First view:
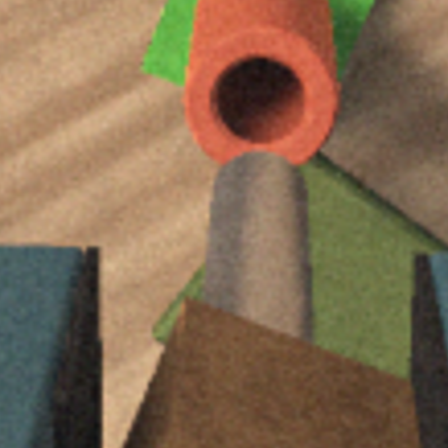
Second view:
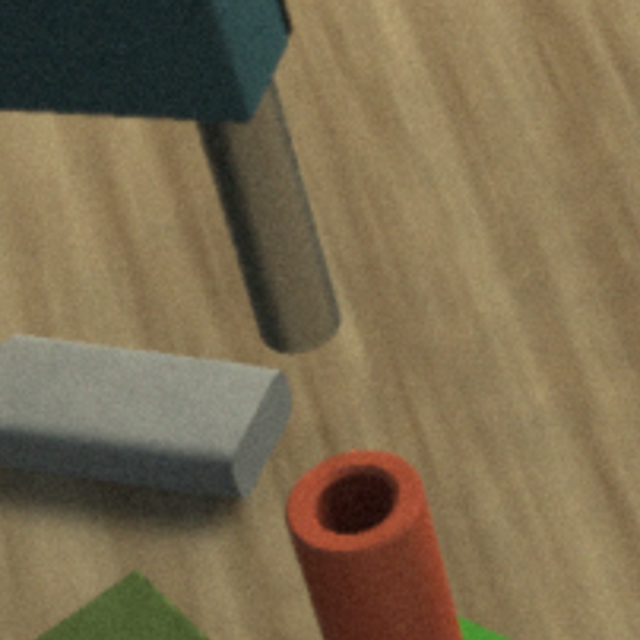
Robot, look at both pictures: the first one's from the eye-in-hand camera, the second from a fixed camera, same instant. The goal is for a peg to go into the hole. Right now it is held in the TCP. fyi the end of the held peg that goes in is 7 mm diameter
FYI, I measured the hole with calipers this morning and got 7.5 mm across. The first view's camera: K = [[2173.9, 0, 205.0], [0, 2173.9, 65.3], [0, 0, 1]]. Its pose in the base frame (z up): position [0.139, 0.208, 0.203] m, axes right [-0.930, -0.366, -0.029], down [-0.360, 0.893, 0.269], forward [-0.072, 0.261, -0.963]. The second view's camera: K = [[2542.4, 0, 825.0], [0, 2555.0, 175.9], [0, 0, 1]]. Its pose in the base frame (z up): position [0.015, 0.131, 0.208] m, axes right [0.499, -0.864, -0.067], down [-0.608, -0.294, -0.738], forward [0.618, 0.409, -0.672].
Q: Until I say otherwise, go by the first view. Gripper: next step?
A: It's lined up and straight, so slide it straight in.
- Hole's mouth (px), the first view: (261, 103)
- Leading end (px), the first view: (259, 196)
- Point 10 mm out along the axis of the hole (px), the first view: (260, 139)
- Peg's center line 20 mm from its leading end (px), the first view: (257, 299)
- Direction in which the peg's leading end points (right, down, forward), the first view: [0.03, -0.27, 0.96]
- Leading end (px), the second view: (300, 324)
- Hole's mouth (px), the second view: (353, 499)
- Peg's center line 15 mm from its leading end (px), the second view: (262, 196)
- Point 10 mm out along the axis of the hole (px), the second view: (332, 426)
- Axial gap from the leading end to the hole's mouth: 23.0 mm
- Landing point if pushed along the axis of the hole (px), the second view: (351, 499)
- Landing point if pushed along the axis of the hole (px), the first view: (261, 105)
